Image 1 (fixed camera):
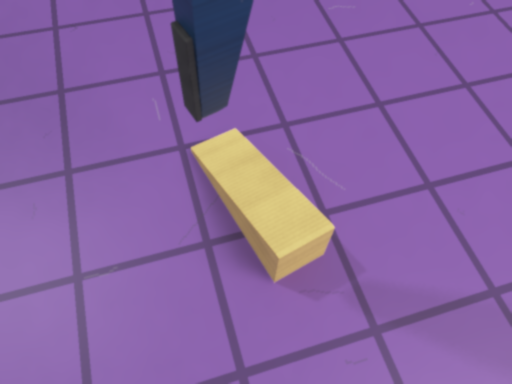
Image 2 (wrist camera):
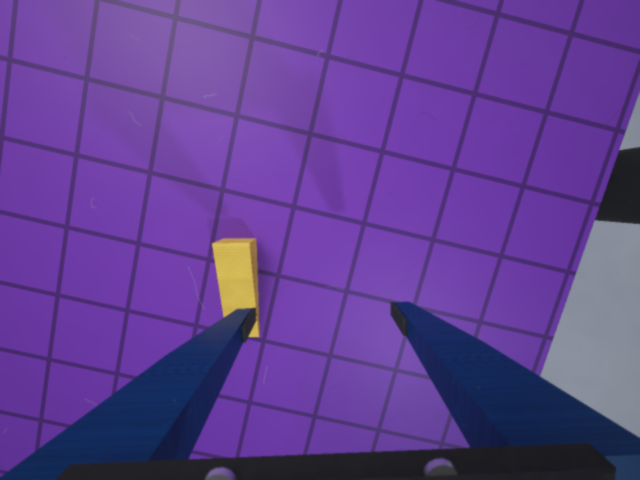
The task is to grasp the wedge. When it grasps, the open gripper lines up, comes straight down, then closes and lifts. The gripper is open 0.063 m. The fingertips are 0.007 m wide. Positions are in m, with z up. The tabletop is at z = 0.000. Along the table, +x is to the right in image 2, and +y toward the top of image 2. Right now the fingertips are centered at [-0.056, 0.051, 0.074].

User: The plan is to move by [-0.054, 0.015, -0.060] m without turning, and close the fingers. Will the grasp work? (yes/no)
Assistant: yes

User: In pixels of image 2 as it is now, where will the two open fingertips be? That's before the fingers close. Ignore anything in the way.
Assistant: [190, 258] and [287, 254]

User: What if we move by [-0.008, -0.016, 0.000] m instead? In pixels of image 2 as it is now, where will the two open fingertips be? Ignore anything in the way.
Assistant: [239, 346] and [371, 340]

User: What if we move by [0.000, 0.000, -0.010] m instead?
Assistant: [260, 306] and [385, 301]

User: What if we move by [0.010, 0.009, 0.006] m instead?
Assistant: [275, 298] and [415, 292]

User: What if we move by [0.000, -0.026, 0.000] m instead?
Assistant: [257, 364] and [388, 359]

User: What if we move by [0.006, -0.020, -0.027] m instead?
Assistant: [276, 331] and [388, 326]

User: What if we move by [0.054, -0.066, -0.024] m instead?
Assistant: [362, 408] and [472, 404]

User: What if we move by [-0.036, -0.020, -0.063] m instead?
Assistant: [221, 309] and [314, 305]

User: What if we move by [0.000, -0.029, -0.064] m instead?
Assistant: [275, 321] and [368, 317]
